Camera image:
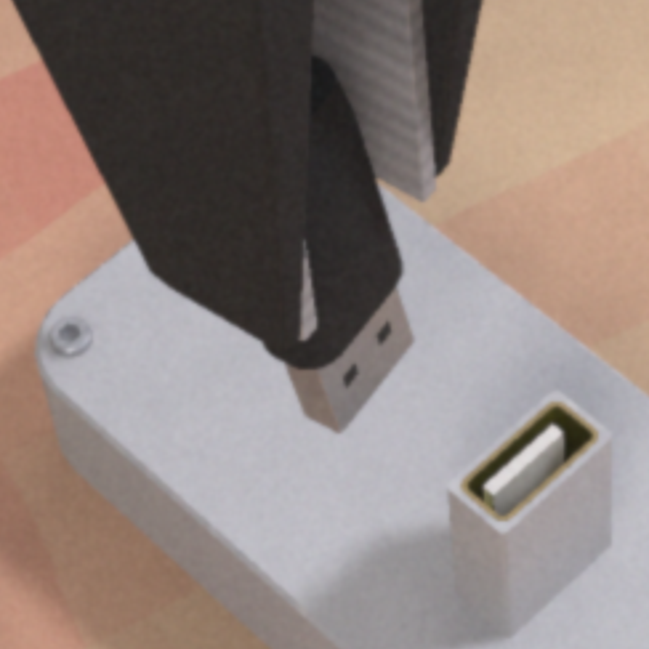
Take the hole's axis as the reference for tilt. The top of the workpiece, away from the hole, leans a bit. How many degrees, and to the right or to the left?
8° to the left
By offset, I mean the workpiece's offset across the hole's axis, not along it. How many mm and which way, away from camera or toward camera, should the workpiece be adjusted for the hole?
2.9 mm toward the camera.
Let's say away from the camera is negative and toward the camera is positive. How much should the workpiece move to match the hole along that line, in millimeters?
+2.9 mm
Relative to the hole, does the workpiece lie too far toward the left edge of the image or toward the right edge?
It lies too far toward the left edge.
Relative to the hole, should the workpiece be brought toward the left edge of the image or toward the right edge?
It should be brought toward the right edge.
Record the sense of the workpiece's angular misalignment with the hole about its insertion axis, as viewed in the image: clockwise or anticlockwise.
anticlockwise
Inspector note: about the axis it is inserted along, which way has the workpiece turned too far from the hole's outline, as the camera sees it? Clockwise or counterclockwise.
counterclockwise
